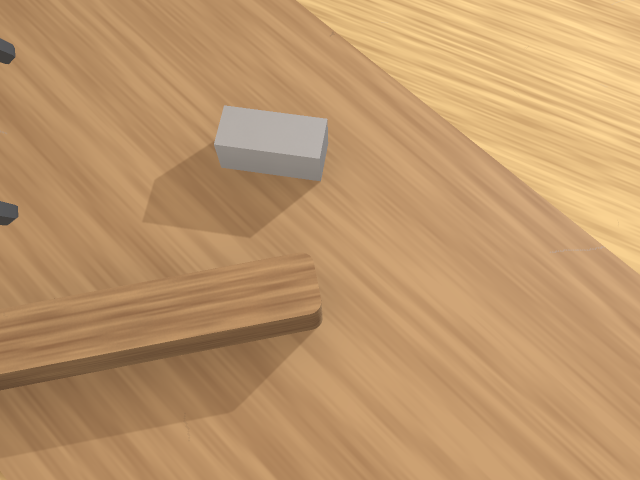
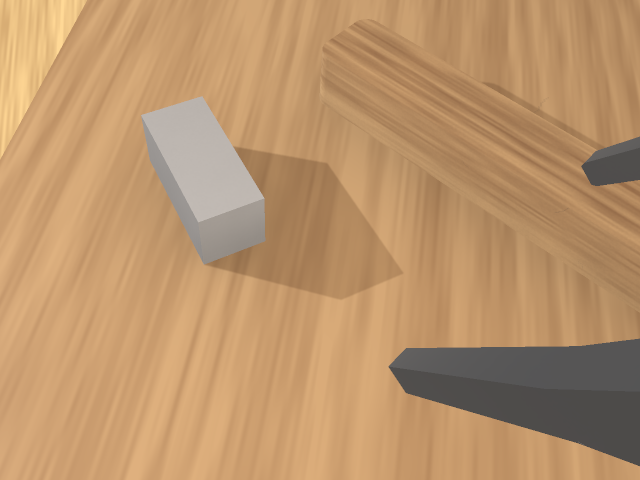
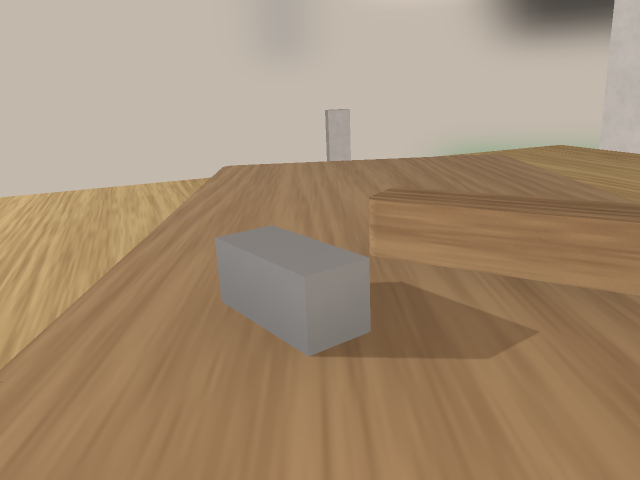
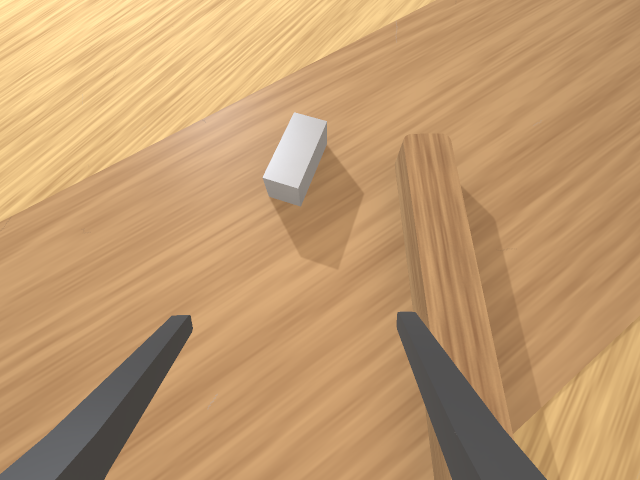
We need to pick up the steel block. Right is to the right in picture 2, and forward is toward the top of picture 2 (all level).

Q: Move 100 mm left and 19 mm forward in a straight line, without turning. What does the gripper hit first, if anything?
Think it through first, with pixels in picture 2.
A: Path of the gripper's tip: [506, 259] to [77, 184]
Height above the table: 62 mm to 62 mm
Nothing is in the way.
Answer: Nothing
